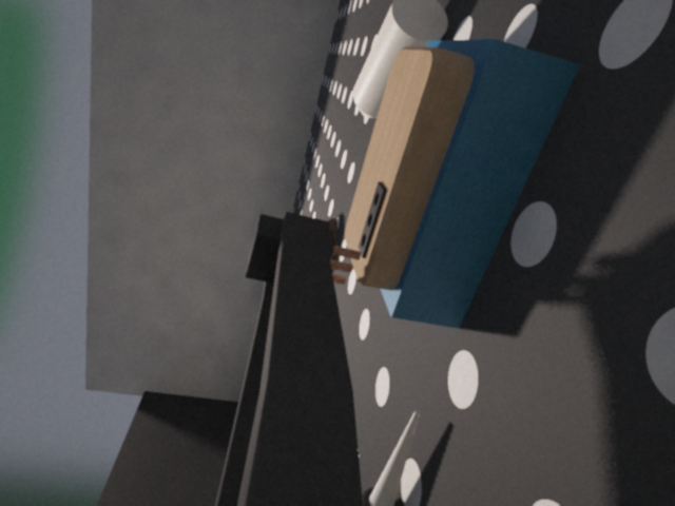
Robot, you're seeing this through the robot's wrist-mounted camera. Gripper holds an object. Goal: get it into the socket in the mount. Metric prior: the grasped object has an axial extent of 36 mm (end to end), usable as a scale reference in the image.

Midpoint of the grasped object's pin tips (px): (351, 268)
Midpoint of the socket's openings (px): (369, 220)
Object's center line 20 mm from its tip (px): (297, 257)
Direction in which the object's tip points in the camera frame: [0.96, 0.21, 0.21]
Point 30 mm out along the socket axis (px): (286, 202)
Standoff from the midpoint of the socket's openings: 2.4 mm

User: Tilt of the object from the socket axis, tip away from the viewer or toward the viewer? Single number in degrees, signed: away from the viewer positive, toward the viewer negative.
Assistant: 1

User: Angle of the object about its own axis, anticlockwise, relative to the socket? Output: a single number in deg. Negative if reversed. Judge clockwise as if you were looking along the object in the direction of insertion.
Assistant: -26

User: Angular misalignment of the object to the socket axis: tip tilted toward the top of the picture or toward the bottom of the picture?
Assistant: Down

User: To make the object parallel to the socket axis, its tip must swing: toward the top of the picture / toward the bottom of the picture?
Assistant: Up

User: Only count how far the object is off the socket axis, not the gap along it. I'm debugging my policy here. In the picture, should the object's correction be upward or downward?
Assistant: Upward
